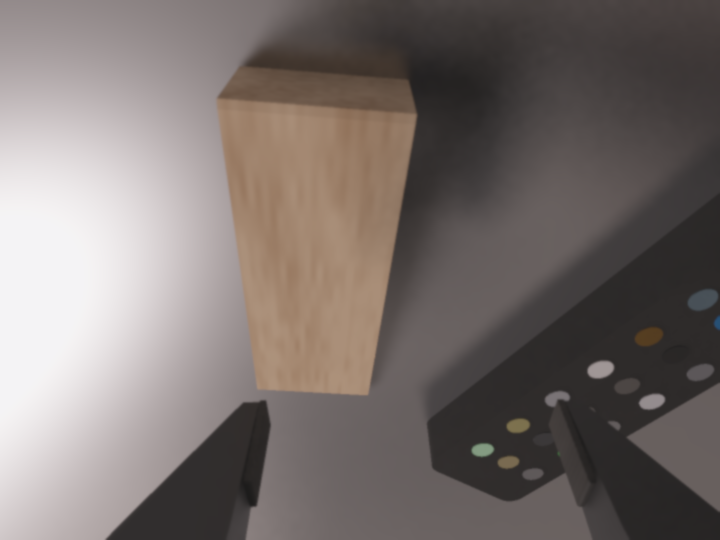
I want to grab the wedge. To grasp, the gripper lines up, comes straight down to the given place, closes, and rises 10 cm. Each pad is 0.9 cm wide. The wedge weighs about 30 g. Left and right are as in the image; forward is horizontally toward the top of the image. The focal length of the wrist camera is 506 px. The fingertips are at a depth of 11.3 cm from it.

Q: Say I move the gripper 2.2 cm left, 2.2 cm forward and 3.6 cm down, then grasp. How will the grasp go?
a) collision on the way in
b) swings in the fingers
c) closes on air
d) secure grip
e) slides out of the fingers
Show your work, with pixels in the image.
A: Open fingertips: (193, 242) and (441, 241)
Their height above the table: 0.9 cm
Way in: clear.
The fingers overlap it by 0.7 cm from their tips.
Width at the pads: 3.7 cm
Once gripped, the pads press on it about 5° from head-on.
Weight: about 30 g
Center of mass: (317, 238), 0.0 cm horizontally from the middle of where it's gripped
The pads can hold that.
Answer: d

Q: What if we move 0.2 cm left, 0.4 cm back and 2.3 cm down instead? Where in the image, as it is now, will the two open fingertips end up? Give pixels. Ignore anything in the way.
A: (274, 351) and (512, 350)

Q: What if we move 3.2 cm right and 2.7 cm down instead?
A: (406, 327) and (643, 326)
